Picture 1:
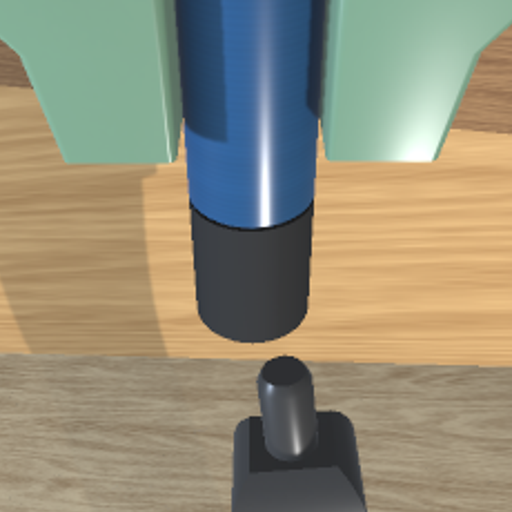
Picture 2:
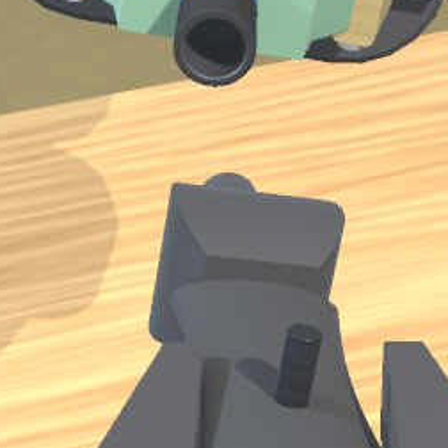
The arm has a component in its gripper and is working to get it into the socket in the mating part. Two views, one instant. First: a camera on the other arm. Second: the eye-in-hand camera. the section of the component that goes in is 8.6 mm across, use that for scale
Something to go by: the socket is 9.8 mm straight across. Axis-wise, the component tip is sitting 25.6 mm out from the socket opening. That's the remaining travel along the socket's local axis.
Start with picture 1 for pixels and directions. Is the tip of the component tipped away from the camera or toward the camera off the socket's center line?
away
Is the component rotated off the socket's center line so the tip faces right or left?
left
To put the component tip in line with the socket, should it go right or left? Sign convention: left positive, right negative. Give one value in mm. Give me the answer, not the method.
4.2
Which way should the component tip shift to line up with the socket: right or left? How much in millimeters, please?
left, 4.2 mm
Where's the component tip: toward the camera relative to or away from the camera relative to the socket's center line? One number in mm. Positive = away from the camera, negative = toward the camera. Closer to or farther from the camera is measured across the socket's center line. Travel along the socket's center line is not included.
12.1
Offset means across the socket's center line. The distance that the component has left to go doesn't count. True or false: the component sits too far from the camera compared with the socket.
True
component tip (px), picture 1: [283, 370]
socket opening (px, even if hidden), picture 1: [252, 304]
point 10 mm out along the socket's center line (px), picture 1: [253, 361]
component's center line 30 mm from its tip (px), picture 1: [299, 501]
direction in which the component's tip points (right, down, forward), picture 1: [-0.11, -0.85, -0.51]
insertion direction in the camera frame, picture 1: [0.00, -0.79, -0.61]
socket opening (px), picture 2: [214, 49]
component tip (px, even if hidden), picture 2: [226, 196]
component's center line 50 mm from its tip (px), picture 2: [270, 361]
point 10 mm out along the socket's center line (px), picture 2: [212, 73]
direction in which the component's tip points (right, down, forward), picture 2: [-0.16, -0.31, 0.94]
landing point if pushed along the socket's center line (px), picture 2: [230, 122]
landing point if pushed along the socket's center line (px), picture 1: [287, 239]
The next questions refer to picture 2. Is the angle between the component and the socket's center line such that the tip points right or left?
left
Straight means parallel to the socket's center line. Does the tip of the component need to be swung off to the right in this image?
Yes.
